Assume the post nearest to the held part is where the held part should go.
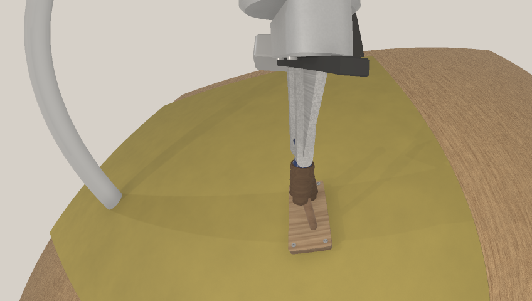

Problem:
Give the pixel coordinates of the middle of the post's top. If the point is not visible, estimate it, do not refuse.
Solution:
(306, 200)
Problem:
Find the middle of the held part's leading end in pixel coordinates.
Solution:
(300, 200)
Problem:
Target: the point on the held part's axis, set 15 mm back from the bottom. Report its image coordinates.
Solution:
(301, 185)
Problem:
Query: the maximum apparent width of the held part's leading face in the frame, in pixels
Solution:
15
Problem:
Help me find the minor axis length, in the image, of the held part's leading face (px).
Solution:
10
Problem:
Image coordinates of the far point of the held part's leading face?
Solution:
(298, 195)
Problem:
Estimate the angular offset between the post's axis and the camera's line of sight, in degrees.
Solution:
38.3
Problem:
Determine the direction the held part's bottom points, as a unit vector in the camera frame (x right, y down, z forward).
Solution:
[0.04, 0.90, 0.43]
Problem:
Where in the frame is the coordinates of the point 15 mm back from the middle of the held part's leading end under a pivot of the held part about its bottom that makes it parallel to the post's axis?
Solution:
(296, 188)
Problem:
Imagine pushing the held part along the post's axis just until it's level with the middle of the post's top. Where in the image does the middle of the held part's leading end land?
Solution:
(301, 203)
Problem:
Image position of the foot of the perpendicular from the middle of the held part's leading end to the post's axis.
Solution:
(305, 197)
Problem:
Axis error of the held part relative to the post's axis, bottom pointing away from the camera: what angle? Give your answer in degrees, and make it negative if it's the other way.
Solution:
-9.3
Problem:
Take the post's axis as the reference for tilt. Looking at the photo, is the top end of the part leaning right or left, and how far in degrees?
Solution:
Right, 16.4°
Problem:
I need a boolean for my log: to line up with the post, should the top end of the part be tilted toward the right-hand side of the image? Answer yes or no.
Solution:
no
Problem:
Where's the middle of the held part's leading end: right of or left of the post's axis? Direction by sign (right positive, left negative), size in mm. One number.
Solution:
-4.6
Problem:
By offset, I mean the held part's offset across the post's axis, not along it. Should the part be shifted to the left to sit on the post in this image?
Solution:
No
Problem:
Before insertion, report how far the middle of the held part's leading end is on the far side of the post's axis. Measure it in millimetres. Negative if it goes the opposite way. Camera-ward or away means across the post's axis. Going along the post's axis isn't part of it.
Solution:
-1.1
